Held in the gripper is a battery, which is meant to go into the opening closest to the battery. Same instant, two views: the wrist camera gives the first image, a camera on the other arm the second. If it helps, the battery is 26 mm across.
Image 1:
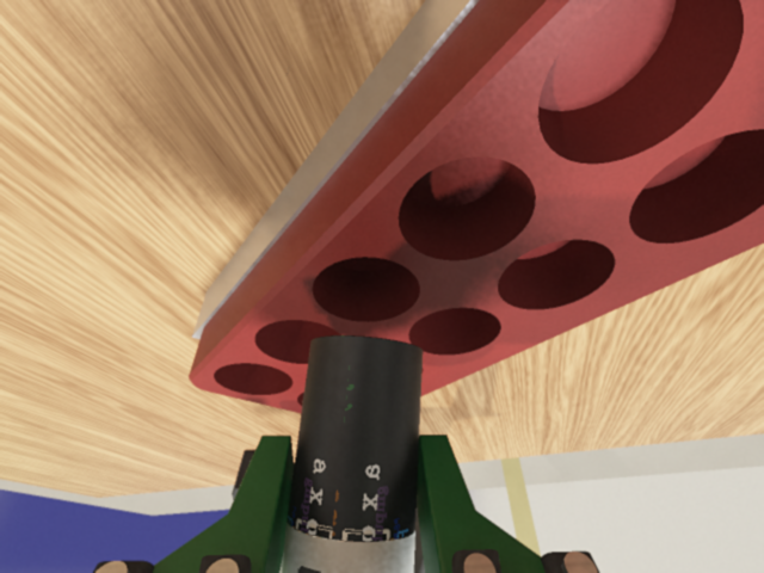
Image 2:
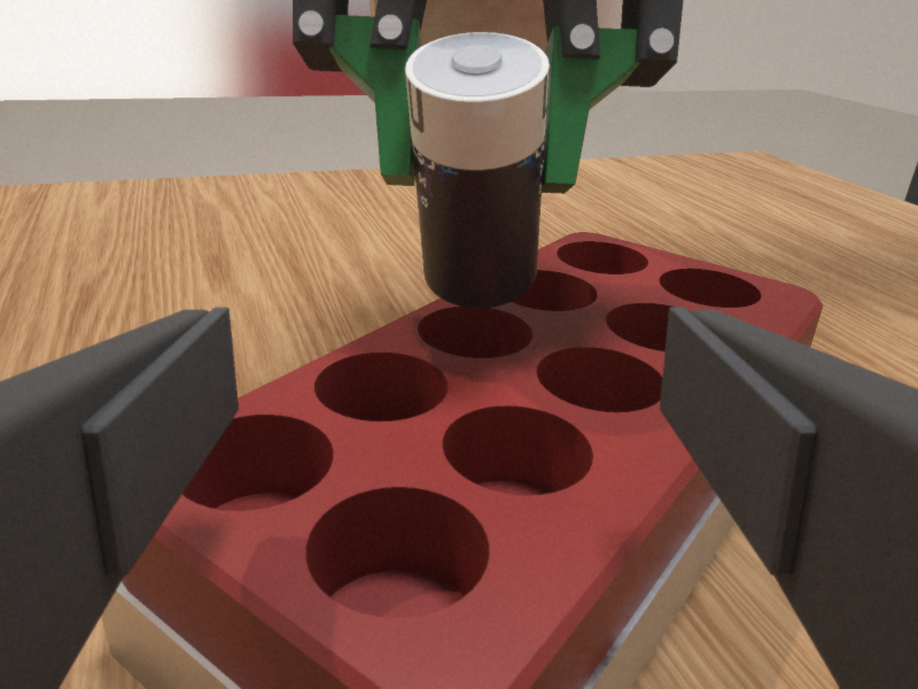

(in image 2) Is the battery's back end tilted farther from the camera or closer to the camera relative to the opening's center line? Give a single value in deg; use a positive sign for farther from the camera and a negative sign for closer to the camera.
-20

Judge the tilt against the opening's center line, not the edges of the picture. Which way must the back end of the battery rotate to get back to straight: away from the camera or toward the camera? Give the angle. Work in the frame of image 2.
Away from the camera, 20°

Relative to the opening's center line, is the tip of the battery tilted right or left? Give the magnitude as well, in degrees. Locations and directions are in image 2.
right, 4 degrees

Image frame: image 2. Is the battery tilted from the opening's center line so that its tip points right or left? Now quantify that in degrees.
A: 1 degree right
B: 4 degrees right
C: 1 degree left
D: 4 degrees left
B

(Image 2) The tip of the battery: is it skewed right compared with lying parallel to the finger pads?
yes

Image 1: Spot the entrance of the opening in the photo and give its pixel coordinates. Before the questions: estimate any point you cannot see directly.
(366, 293)

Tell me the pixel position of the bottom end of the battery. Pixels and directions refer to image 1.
(367, 346)

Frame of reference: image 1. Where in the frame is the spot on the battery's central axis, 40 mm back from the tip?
(349, 544)

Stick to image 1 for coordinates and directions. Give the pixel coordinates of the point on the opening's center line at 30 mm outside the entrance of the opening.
(365, 407)

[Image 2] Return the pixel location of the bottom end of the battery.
(480, 270)

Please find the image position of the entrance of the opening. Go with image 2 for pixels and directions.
(475, 330)

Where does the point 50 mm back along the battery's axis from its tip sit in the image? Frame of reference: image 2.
(476, 62)

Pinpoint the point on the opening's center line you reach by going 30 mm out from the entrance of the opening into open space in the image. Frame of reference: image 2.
(483, 209)

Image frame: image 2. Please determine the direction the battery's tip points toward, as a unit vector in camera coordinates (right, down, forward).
[0.04, 0.68, 0.73]

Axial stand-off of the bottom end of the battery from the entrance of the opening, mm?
15.5 mm

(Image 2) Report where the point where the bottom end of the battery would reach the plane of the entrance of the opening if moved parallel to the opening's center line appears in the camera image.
(476, 330)

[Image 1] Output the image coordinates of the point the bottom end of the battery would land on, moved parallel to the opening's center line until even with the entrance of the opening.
(367, 292)
